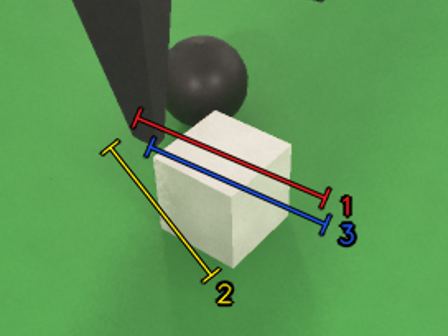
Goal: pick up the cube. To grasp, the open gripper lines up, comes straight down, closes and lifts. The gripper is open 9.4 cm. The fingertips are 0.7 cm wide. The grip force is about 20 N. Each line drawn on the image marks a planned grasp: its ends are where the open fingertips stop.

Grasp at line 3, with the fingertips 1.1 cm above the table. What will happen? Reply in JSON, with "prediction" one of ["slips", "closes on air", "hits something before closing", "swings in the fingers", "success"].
{"prediction": "success"}
